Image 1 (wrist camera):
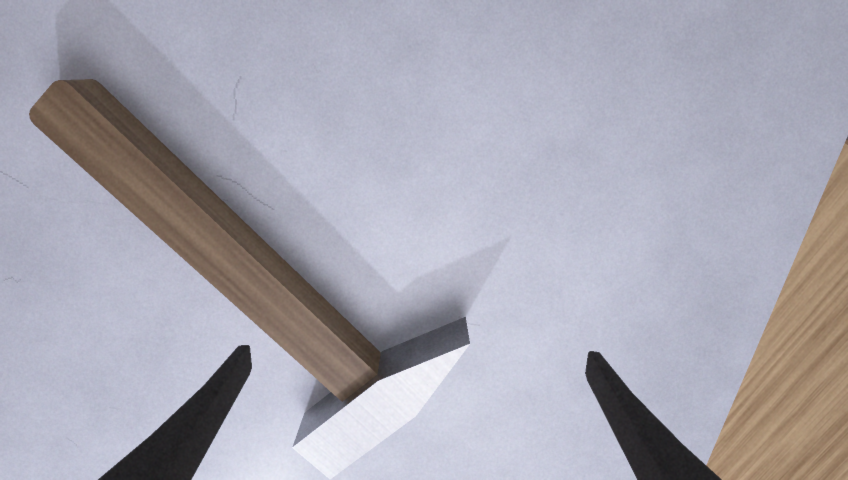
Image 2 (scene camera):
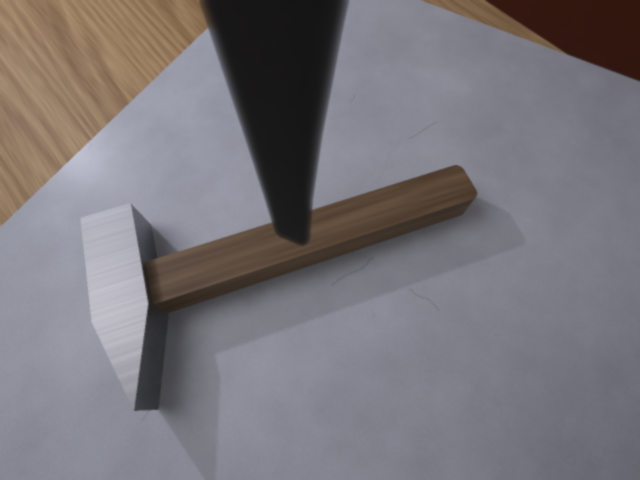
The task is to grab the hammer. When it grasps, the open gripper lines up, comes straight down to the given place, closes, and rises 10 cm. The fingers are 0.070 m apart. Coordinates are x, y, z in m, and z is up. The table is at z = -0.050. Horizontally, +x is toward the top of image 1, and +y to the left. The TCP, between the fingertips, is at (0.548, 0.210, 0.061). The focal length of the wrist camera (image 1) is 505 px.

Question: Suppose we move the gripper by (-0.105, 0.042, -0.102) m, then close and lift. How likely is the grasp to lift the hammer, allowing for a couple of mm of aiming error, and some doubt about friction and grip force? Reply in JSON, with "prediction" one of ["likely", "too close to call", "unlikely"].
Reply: {"prediction": "unlikely"}
